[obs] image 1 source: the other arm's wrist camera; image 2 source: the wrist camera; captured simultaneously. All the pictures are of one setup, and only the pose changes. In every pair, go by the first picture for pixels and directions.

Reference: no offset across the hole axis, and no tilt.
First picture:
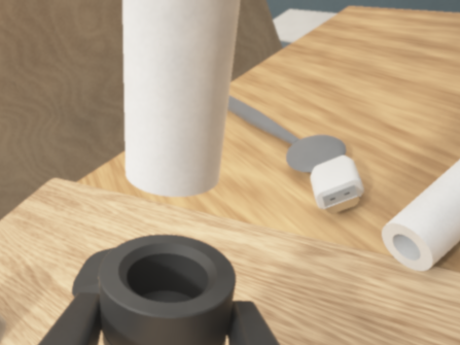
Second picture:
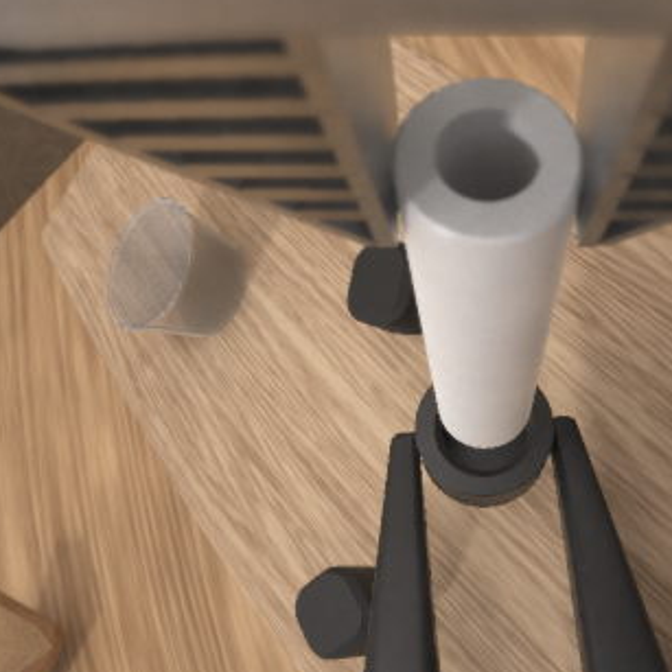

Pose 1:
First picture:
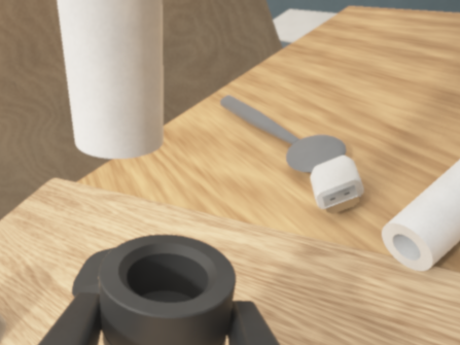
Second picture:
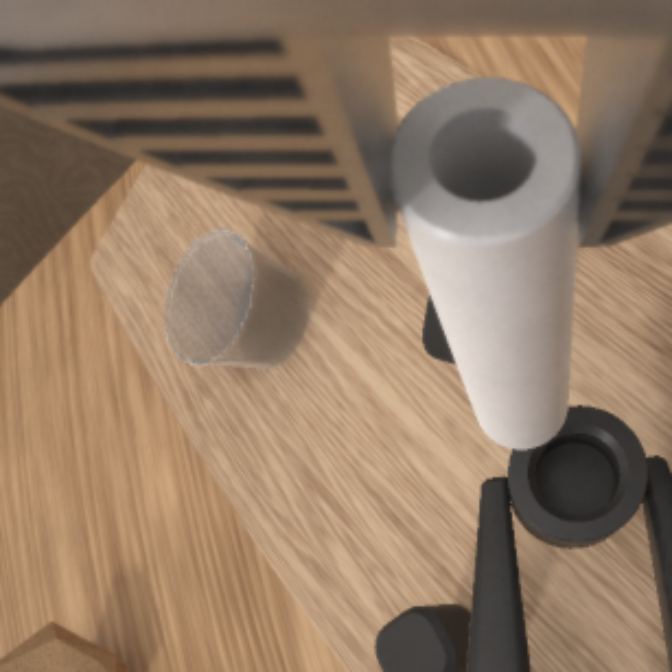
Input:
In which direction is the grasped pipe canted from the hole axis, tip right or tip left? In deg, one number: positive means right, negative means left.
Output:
2.4

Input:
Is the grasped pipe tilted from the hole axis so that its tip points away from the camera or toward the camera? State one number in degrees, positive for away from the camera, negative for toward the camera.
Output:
-0.5
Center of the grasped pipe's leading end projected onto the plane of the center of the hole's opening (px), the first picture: [122, 240]

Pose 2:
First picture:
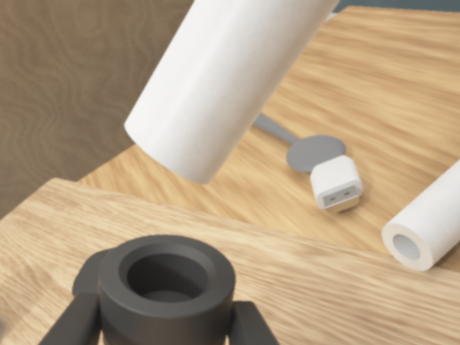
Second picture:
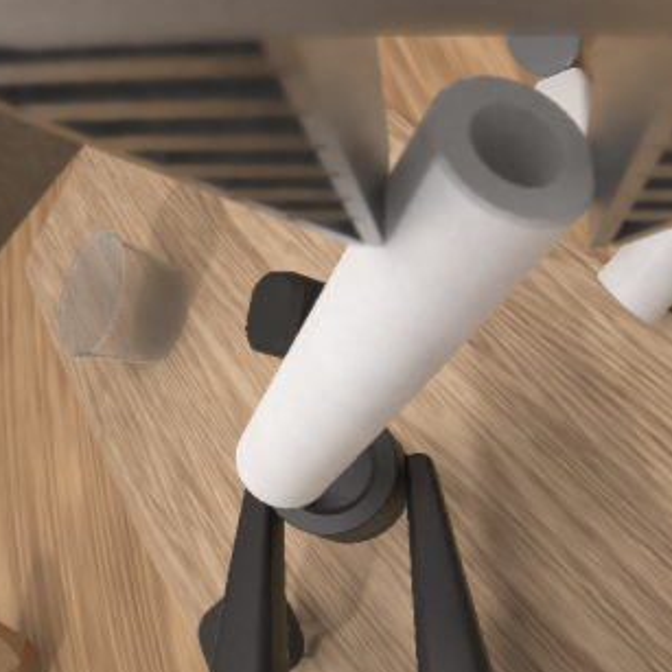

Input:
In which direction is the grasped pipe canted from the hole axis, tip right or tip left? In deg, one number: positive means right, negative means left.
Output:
-29.8

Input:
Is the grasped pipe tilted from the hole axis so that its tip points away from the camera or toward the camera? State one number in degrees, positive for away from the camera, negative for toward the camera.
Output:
-6.8
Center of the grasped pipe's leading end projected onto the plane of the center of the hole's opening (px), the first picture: [163, 282]

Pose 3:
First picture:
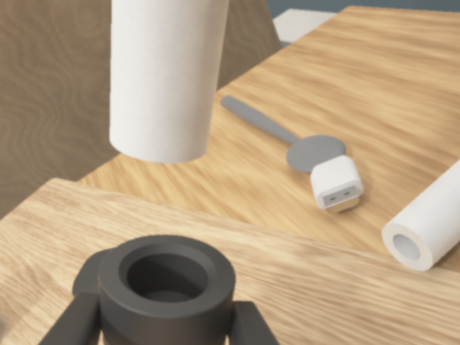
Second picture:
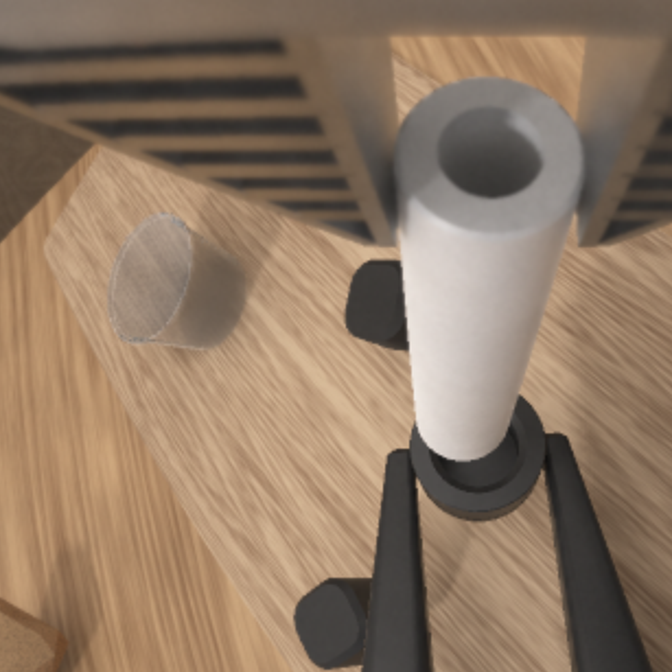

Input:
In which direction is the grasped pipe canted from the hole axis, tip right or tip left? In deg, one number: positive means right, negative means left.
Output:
-2.8

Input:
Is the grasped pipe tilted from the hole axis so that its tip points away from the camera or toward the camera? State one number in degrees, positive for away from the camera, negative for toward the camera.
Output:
-1.1
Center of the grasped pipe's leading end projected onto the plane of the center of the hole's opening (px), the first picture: [155, 268]

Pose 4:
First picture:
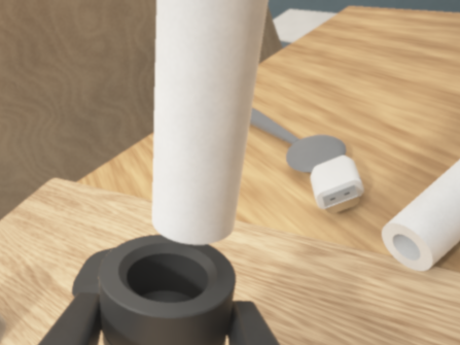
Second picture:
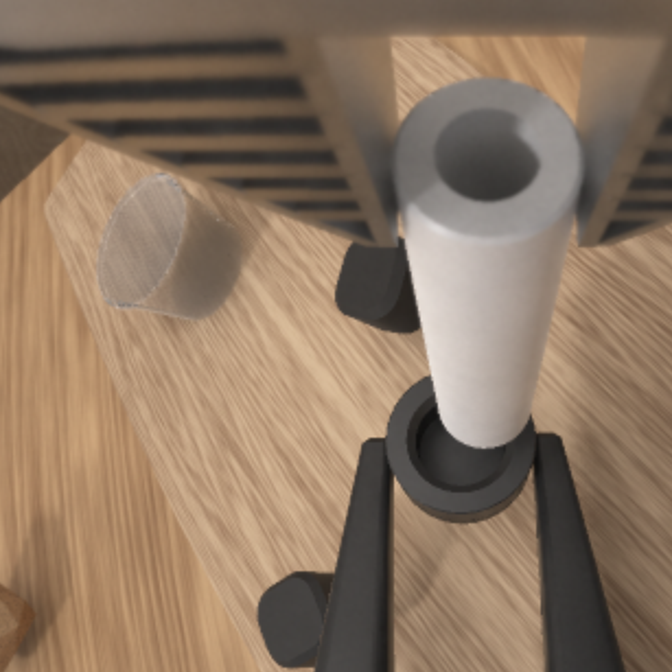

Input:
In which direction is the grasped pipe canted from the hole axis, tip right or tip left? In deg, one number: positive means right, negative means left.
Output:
0.0

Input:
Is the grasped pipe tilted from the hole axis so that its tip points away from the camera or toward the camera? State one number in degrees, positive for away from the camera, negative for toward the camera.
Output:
0.0
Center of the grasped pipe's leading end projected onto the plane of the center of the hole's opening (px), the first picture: [190, 258]
